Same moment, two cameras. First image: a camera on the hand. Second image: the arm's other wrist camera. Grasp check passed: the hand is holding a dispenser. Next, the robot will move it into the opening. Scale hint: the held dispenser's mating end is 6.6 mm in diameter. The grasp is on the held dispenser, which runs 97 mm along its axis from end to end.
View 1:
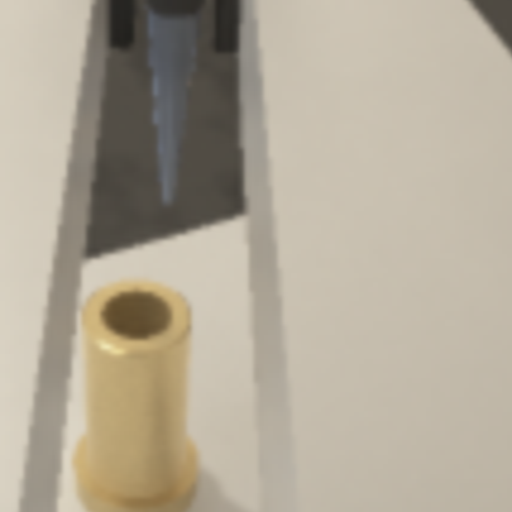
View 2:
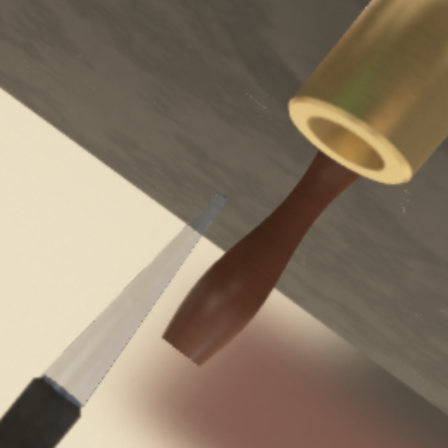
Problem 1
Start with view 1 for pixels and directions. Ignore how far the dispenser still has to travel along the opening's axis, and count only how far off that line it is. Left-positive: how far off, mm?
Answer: -3.8 mm

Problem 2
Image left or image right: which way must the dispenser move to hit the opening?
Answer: Image left

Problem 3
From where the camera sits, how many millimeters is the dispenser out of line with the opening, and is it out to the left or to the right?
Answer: 3.8 mm, to the right

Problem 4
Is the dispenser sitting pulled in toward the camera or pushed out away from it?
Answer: Pushed out away from the camera, 12.5 mm.
